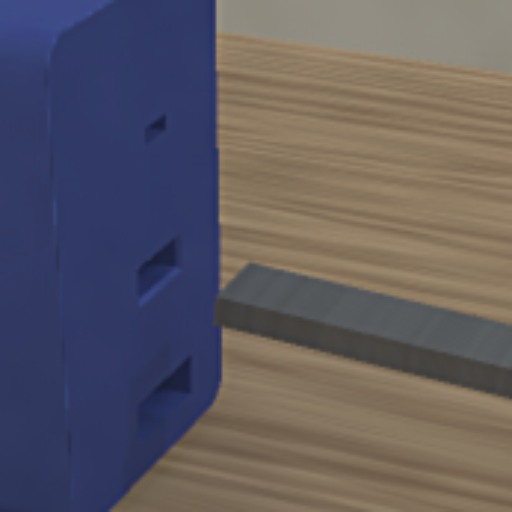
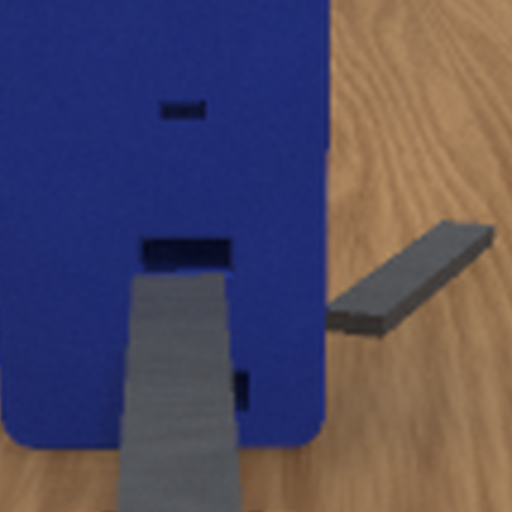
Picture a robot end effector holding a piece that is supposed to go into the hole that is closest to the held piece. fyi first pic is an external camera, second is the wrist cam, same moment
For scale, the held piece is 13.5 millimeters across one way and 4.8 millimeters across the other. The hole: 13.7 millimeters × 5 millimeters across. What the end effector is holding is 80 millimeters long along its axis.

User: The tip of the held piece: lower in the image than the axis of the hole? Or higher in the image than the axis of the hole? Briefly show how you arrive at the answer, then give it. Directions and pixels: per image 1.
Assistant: Tip at (231, 292), hole at (160, 269)
Gap along the axis ≈ 12.3 mm
Pushed straight in, it lands at (159, 280)
Its miss has a component of 10.4 px down in the image
Scale that way ≈ 6.53 px/mm
Offset = 10.4 / 6.53 = 1.6 mm
=> lower

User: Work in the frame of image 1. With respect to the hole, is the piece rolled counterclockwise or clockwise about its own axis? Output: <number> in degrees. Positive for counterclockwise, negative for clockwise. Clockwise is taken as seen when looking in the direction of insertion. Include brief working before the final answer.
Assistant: Across its tip, its midline runs from (230, 306) to (232, 278)
Matched to the hole, that would run from (230, 306) to (232, 278)
So it's rolled about 0°
=> 0

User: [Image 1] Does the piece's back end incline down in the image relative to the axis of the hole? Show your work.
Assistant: Tip at (231, 292)
30 mm back along its center line: (419, 338)
If it were straight, that would be at (417, 325)
The difference has a component of 12.7 px down in the image
At about 6.85 px/mm, that's 12.7 / 6.85 = 1.9 mm
Its back end leans asin(1.9 / 30) = 4° that way, so its tip points up in the image
=> yes

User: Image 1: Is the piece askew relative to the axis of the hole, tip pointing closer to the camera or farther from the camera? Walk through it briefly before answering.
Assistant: If it were straight, the piece would be seen about 67° from end-on
It's seen about 72° from end-on
Its back end leans 72 - 67 = 5° farther from the camera, so its tip points closer to the camera
=> closer

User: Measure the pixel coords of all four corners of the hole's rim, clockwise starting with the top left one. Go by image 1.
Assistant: (139, 271), (179, 238), (180, 267), (140, 302)

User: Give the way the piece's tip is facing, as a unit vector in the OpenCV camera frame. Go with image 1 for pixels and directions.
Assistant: [-0.91, -0.26, 0.31]

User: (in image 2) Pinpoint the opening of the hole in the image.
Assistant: (185, 257)

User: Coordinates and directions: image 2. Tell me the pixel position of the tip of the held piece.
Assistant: (178, 289)

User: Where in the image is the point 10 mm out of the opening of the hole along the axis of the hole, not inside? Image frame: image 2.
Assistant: (183, 275)

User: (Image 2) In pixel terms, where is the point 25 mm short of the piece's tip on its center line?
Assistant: (179, 359)

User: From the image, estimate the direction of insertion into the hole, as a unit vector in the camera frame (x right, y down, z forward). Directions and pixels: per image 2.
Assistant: [0.02, -0.39, 0.92]

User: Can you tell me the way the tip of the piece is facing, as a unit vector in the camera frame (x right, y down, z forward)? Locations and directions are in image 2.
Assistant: [-0.03, -0.48, 0.88]

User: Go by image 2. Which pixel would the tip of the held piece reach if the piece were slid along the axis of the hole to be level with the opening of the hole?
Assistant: (182, 266)
